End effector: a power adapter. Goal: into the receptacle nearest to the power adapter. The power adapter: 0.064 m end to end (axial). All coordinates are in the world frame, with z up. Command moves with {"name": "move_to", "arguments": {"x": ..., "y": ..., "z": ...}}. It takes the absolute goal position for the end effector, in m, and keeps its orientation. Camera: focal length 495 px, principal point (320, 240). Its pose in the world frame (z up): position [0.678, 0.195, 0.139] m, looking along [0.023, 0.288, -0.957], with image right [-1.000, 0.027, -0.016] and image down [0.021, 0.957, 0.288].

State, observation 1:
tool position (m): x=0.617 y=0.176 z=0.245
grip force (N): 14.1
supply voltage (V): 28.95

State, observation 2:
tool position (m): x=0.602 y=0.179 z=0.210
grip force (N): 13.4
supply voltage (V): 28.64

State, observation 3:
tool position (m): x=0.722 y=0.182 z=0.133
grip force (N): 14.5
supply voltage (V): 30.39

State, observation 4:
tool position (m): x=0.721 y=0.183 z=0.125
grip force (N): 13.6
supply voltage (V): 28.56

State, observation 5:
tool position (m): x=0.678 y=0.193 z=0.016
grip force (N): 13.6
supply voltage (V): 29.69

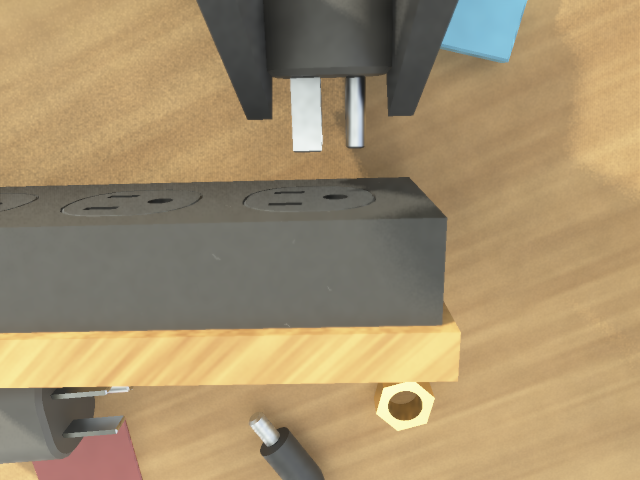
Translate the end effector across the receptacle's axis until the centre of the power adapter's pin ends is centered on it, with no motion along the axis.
{"name": "move_to", "arguments": {"x": 0.683, "y": 0.193, "z": 0.021}}
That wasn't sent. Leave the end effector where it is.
{"name": "move_to", "arguments": {"x": 0.678, "y": 0.193, "z": 0.016}}
